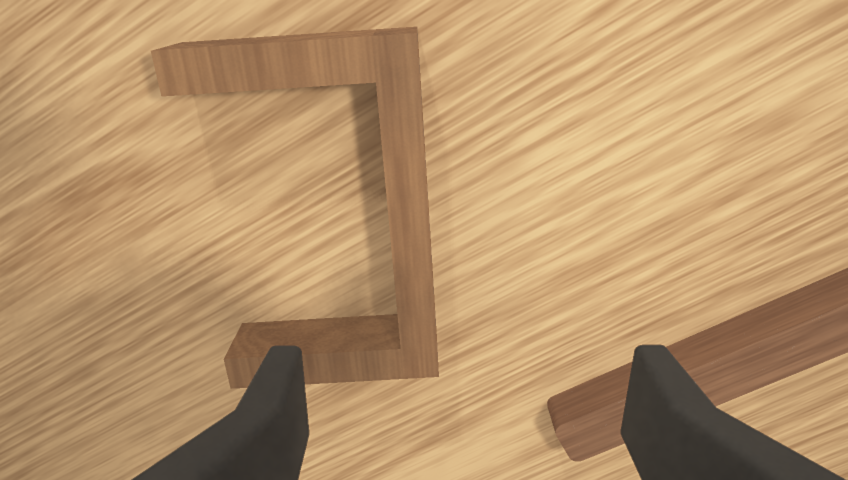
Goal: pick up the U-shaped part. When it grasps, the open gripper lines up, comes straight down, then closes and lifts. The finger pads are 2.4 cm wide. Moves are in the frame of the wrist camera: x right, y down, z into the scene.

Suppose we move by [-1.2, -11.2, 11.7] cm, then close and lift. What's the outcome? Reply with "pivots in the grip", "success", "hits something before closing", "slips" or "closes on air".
hits something before closing

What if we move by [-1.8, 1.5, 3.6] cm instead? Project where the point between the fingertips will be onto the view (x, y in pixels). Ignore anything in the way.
[391, 413]
